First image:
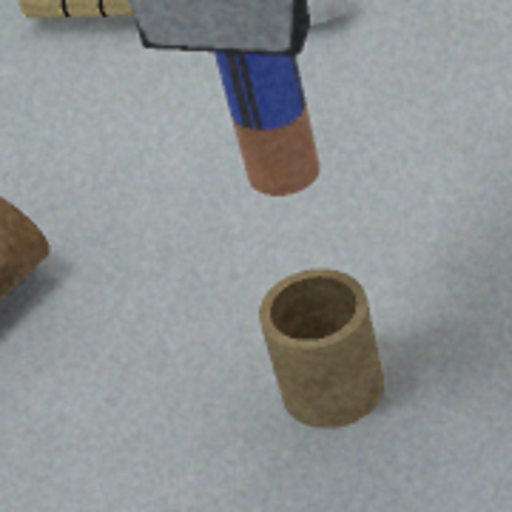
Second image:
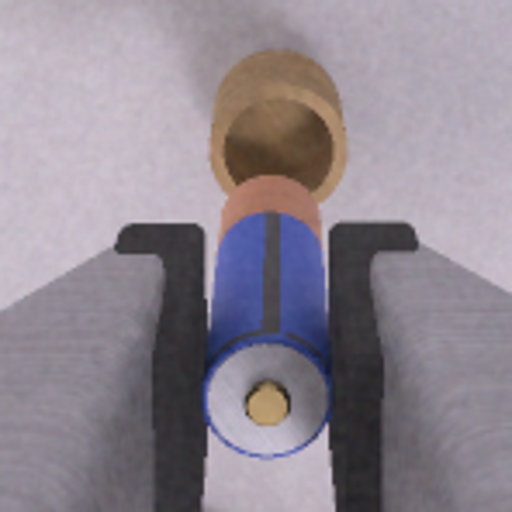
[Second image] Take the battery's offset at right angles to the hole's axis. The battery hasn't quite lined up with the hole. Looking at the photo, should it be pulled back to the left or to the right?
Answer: It should be pulled back to the right.
